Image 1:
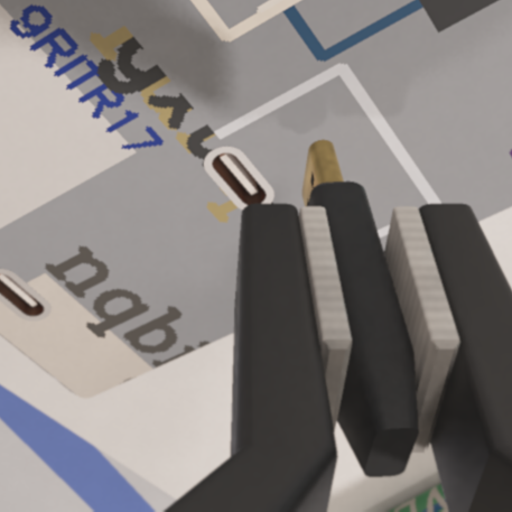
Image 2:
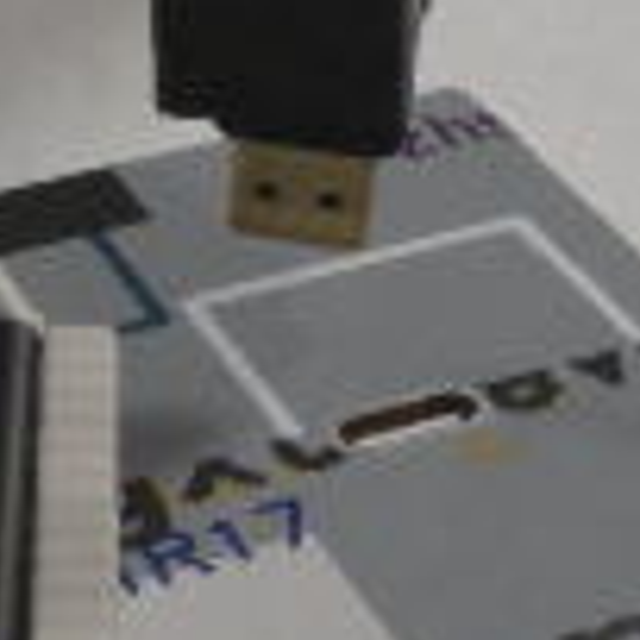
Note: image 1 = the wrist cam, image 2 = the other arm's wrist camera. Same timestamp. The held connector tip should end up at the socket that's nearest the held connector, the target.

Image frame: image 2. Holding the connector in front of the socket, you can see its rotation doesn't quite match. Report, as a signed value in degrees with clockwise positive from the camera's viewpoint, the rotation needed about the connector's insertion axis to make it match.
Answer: -35 degrees
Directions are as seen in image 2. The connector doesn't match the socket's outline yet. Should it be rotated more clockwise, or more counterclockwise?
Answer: It should be rotated more counterclockwise.
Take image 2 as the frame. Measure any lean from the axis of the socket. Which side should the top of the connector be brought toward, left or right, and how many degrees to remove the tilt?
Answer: Left, 4°
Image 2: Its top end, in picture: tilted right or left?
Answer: right
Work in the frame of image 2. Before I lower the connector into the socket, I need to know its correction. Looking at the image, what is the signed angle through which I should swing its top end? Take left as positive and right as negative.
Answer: 4°
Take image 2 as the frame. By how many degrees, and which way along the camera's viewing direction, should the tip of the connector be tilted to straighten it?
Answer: 2° away from the camera
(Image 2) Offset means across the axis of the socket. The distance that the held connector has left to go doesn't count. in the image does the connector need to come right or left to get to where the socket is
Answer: right
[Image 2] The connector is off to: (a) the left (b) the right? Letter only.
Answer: a
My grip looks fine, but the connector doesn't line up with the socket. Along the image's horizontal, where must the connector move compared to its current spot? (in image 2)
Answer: To the right of it.
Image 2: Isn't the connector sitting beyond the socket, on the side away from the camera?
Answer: Yes
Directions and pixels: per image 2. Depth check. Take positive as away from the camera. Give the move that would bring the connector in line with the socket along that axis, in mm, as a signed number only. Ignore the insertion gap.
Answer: -7.4
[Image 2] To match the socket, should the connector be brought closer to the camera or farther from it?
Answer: Closer
